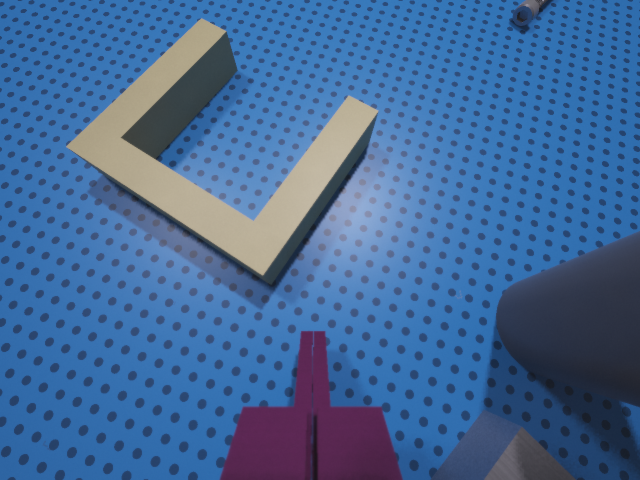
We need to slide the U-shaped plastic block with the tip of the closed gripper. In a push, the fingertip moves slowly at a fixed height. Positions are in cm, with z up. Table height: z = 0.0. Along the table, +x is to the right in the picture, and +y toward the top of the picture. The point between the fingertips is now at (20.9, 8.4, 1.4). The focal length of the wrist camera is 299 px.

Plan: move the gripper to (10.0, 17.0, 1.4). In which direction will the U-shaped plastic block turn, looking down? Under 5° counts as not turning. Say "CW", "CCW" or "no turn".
no turn

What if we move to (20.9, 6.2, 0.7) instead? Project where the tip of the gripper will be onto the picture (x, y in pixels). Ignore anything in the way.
(312, 417)
